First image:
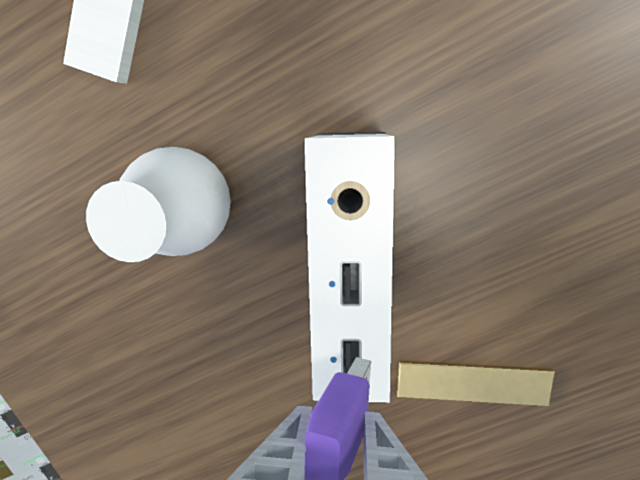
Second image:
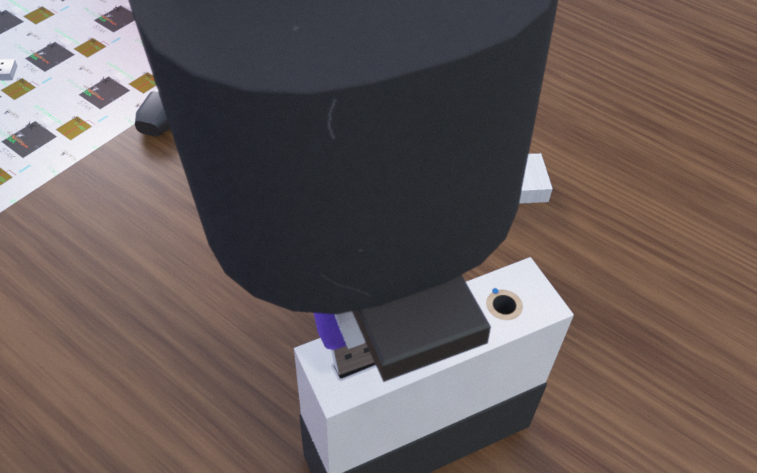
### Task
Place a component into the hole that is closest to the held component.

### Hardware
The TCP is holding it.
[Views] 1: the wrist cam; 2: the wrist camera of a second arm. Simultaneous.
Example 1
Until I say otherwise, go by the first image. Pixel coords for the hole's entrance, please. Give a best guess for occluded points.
[351, 359]
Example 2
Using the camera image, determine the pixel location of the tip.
[362, 376]
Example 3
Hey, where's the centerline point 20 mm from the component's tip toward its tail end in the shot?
[341, 420]
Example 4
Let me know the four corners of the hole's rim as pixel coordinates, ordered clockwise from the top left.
[342, 340], [359, 340], [359, 378], [343, 378]
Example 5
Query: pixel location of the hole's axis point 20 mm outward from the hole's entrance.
[350, 398]
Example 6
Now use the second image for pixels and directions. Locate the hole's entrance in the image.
[357, 363]
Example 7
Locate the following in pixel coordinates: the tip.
[357, 362]
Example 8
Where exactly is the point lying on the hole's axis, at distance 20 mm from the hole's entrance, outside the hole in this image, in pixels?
[357, 324]
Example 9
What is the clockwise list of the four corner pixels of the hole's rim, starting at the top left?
[332, 364], [373, 348], [381, 362], [340, 379]
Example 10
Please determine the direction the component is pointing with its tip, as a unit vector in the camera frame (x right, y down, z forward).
[0.10, 0.79, 0.60]
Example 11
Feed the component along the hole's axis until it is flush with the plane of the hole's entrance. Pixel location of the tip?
[357, 375]
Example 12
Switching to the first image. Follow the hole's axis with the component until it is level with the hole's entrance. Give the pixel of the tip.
[362, 364]
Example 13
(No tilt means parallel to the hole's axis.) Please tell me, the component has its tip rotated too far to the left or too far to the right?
Too far to the right.
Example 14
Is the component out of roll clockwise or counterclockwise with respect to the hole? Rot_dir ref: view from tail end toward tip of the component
clockwise
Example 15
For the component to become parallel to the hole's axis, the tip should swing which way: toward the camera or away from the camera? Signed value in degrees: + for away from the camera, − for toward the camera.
1
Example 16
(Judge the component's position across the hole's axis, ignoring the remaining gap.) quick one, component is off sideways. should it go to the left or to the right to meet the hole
to the left
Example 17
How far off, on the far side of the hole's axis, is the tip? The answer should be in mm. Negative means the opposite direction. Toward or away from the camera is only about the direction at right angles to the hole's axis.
1
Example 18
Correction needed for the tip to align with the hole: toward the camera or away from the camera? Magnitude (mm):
1 mm toward
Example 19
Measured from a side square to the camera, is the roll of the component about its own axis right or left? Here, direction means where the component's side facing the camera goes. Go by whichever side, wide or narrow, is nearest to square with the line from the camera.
left
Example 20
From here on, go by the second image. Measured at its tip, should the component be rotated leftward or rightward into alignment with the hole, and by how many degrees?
Leftward, 8°
